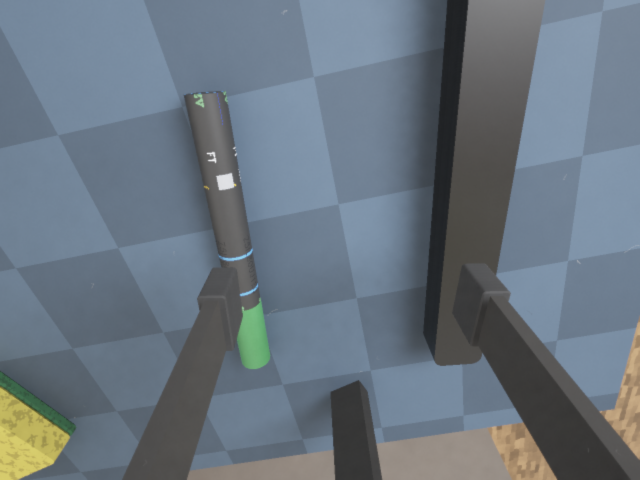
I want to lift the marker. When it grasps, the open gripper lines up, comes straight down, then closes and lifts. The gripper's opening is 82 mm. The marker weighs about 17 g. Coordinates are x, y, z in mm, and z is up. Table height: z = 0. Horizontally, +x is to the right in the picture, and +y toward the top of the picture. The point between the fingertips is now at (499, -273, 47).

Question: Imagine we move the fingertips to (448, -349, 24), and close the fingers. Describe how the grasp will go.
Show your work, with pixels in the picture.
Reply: Open fingertips: (167, 387) and (321, 385)
Their height above the table: 24 mm
Way in: clear.
Between the pads: nothing. They close 8 mm short of it.
Answer: The fingers miss it, and close on air.

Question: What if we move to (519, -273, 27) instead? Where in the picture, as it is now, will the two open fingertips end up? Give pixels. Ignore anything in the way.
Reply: (297, 265) and (487, 263)

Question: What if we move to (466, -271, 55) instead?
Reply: (142, 304) and (374, 300)

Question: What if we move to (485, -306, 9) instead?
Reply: (233, 302) and (392, 300)

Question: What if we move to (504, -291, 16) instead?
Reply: (266, 286) and (436, 284)
